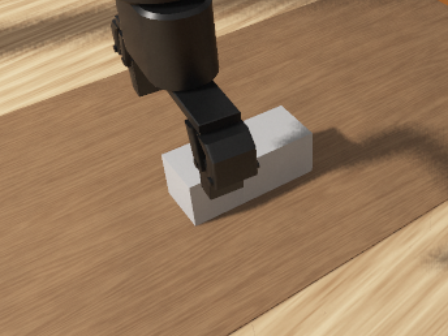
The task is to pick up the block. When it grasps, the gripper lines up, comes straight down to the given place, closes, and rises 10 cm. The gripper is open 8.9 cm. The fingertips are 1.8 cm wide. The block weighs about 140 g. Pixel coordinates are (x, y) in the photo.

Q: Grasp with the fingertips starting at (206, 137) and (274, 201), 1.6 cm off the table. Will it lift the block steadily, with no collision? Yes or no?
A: Yes
